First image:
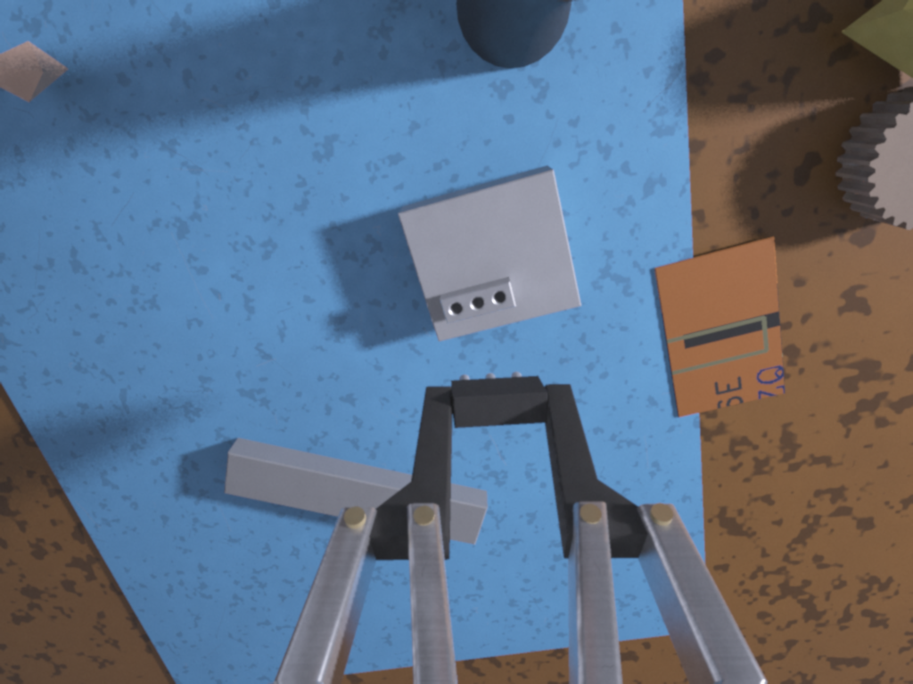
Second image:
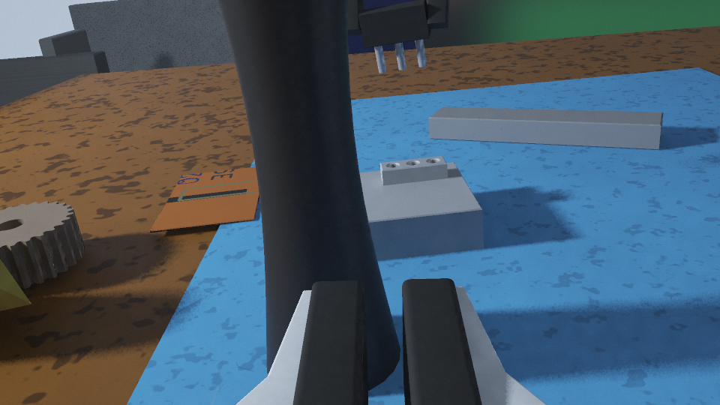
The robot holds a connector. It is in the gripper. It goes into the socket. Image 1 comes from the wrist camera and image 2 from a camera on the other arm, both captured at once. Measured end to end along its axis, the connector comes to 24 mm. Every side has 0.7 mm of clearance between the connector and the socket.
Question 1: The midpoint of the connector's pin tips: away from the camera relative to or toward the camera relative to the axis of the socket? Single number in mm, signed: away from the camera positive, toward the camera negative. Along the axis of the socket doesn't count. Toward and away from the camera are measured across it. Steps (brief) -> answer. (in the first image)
The first image: leading end at (490,377), socket at (477,303)
The second image: leading end at (402,68), socket at (412,162)
Let g be the gap along the axis, d the offset away from the first image's camera, and s the offset to the right in the first image
s ≈ 2.5 mm
In the first image it looks 22.9 mm out along the axis: 0.32 g + 0.95 d - 0.02 s = 22.9
In the second image it looks 37.0 mm out along the axis: 0.94 g + 0.33 d + 0.03 s = 37.0
Solving: g = 34.9 mm, d = 12.4 mm
=> 12.4

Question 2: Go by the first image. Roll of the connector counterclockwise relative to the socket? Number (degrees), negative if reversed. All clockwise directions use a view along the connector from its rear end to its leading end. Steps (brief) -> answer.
Across its leading end, its midline runs from (459,379) to (520,376)
Matched to the socket, that would run from (460,386) to (519,369)
So it's rolled about 14° clockwise
=> -14

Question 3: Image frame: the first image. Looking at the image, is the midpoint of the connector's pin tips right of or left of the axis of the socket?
Right

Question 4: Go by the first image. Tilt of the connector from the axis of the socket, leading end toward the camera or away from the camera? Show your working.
If it were straight, the connector would be seen about 27° from end-on
It's seen about 22° from end-on
Its rear end leans 27 - 22 = 5° toward the camera, so its leading end points away from the camera
=> Away

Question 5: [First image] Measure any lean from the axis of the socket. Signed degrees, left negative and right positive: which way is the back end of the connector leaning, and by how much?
+5°

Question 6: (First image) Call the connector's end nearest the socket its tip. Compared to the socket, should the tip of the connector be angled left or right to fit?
Right.

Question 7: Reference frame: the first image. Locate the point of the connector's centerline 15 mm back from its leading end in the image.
(496,397)

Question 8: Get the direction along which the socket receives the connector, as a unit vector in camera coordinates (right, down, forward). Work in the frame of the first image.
[0.02, -0.39, 0.92]

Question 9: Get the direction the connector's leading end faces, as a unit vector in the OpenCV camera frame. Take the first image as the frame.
[-0.06, -0.30, 0.95]

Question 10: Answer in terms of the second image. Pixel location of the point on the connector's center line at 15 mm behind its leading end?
(396,30)

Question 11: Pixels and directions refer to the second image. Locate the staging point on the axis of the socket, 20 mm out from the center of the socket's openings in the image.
(409,113)

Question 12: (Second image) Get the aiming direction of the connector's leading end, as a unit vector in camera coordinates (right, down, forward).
[0.20, 0.87, 0.45]

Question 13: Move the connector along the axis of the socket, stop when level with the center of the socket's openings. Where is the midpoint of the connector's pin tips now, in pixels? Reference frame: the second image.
(408,153)

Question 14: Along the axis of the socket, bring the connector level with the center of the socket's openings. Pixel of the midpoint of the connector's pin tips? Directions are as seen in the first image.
(486,334)

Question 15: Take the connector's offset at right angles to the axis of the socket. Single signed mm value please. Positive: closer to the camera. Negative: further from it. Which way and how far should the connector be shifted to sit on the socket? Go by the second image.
12.5

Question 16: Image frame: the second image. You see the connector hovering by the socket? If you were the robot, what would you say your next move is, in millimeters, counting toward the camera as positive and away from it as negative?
+12.5 mm

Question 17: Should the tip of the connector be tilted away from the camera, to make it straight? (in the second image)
No

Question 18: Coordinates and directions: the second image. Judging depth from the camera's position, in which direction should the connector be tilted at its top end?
Away from the camera's position
